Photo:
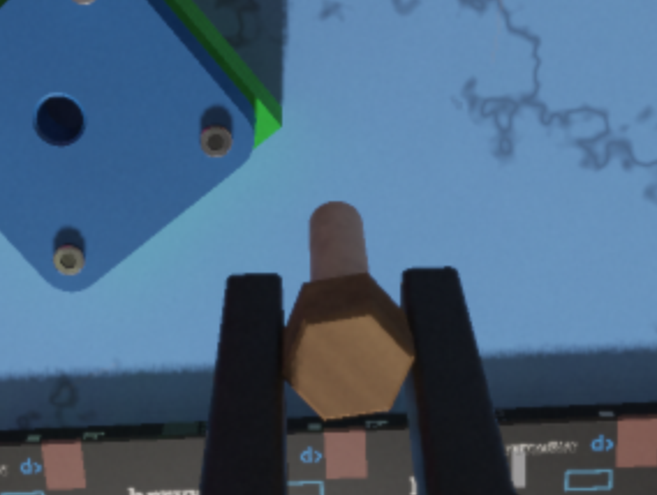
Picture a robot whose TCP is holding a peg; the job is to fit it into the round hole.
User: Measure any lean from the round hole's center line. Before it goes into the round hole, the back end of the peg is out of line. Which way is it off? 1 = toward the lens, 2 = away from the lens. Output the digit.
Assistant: 2
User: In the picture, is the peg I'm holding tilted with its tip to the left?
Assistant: Yes
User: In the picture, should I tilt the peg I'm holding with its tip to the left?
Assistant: No
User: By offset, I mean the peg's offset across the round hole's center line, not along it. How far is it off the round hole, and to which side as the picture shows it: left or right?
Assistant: 39.5 mm to the right
